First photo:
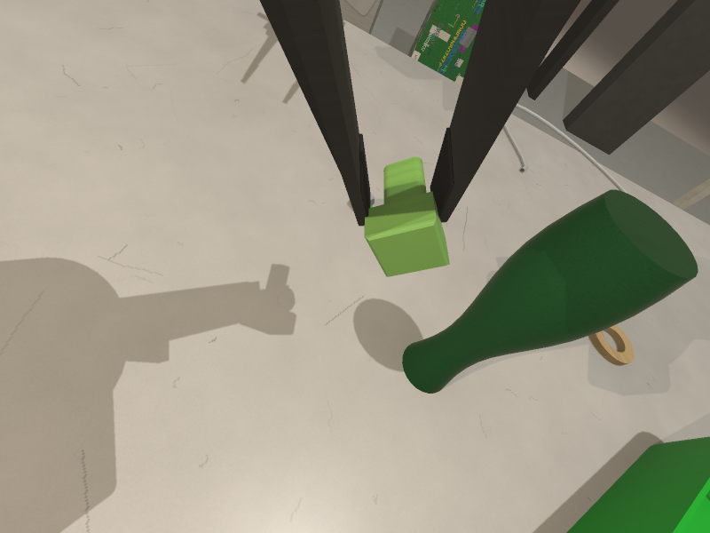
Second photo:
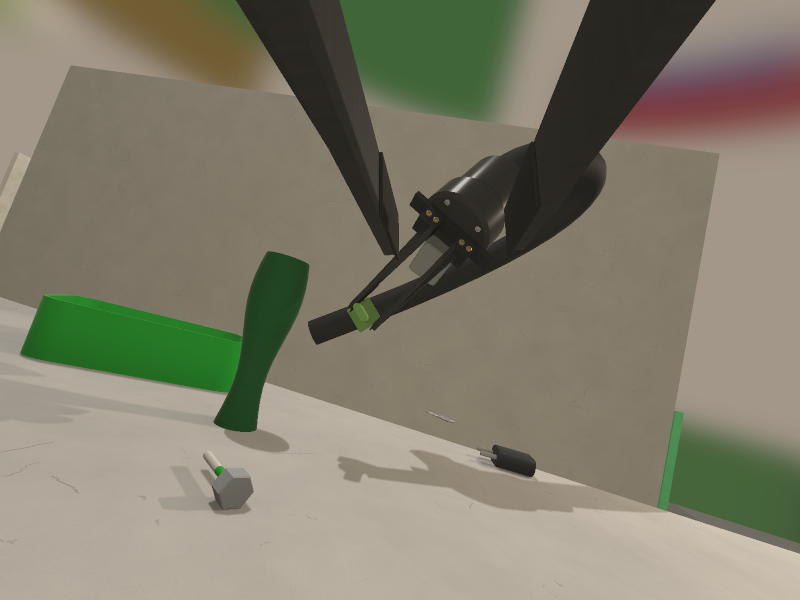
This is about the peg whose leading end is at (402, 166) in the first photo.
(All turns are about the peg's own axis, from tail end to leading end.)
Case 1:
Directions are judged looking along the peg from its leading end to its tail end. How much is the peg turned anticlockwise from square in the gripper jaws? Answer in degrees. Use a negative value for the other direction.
-17
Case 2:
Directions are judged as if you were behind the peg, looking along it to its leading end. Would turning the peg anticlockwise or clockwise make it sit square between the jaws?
clockwise
